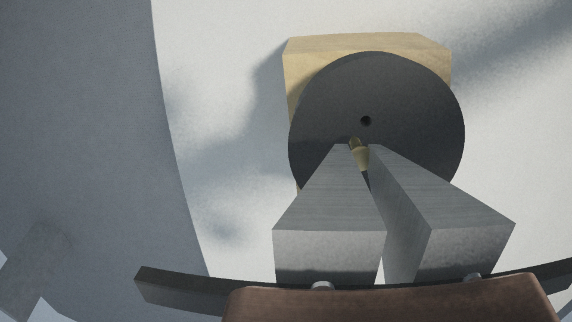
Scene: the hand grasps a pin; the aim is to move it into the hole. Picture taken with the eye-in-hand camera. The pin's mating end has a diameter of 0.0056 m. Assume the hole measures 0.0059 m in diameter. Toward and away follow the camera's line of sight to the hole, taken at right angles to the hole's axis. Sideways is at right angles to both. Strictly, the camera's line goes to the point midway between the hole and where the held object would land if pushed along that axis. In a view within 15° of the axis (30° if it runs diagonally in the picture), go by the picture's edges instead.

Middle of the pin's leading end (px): x=352, y=136
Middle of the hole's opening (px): x=365, y=121
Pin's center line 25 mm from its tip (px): x=359, y=155
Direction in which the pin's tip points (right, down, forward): [0.08, -0.44, 0.89]
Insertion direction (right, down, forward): [0.10, -0.45, 0.89]
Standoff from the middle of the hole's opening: 1.8 mm
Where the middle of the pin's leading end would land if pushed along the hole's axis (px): x=352, y=134
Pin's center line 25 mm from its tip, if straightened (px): x=358, y=156

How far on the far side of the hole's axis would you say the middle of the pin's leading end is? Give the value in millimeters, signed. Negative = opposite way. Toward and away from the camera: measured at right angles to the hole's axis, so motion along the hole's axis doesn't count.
4.3

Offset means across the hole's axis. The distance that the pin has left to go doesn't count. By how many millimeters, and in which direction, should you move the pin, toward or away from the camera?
4.3 mm toward the camera

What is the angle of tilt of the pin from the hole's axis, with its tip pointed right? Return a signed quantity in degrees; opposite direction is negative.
-1
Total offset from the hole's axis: 10.5 mm
